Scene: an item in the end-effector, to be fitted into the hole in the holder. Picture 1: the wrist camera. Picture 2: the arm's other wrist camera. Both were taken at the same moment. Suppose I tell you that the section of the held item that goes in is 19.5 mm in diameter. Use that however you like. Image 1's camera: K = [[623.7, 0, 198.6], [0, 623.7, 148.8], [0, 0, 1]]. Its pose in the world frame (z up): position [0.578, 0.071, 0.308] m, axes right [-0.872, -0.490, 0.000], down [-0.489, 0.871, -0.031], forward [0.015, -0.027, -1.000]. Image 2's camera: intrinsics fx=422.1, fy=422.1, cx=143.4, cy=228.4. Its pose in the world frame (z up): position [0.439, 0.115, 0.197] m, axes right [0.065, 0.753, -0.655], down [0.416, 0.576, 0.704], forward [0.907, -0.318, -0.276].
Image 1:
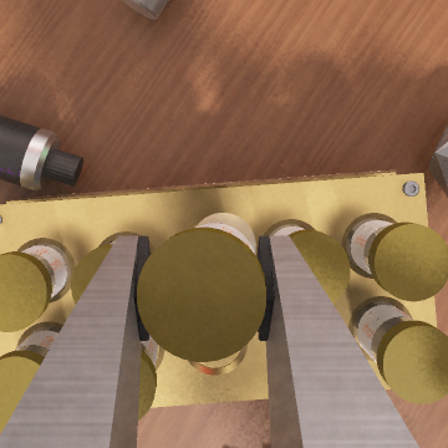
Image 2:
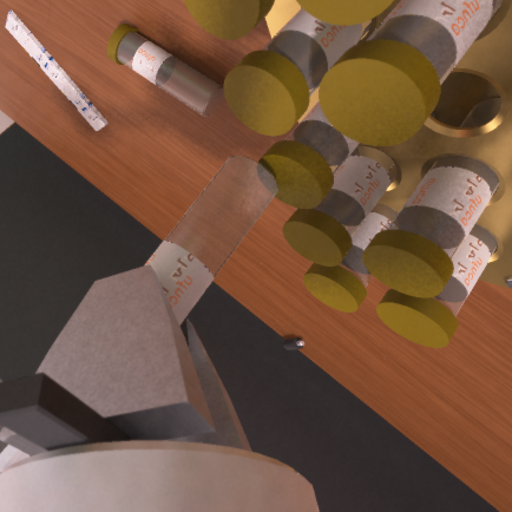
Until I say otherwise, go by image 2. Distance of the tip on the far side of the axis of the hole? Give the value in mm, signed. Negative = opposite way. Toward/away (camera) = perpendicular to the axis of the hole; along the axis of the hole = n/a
+22
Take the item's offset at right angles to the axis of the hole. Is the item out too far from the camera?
Yes
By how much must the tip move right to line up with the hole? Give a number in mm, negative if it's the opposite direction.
+35
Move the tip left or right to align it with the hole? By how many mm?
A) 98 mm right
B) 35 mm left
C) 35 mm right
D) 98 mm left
C
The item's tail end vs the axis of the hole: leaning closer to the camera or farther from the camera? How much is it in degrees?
4° farther
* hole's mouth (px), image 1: [215, 342]
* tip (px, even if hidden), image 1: [223, 245]
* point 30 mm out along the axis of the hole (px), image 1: [217, 368]
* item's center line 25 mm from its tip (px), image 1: [218, 257]
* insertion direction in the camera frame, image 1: [0.00, 0.03, 1.00]
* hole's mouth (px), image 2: [456, 104]
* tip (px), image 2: [253, 174]
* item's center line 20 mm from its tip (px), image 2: [218, 219]
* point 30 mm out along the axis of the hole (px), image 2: [407, 172]
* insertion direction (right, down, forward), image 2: [0.65, -0.70, 0.28]
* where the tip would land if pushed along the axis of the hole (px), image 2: [325, 91]
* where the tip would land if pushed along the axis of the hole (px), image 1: [218, 230]
